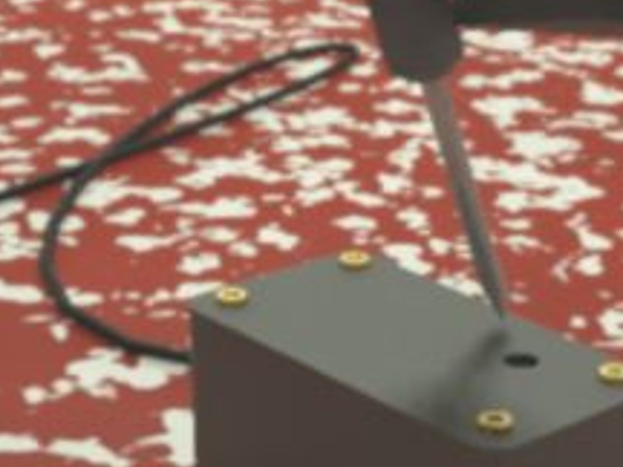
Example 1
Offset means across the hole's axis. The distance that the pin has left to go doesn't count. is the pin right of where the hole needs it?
no
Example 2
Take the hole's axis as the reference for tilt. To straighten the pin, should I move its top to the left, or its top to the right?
Top to the right
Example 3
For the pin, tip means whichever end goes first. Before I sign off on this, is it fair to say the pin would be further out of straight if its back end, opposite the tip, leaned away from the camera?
No
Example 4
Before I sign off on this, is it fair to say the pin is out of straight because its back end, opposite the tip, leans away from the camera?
No
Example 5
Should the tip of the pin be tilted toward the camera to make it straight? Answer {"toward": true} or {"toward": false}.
{"toward": true}
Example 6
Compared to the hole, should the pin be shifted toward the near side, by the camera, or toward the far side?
Toward the near side, 11.3 mm.
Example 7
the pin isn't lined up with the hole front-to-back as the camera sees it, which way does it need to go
forward, toward the camera
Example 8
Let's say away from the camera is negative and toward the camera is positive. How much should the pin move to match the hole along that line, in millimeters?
+11.3 mm
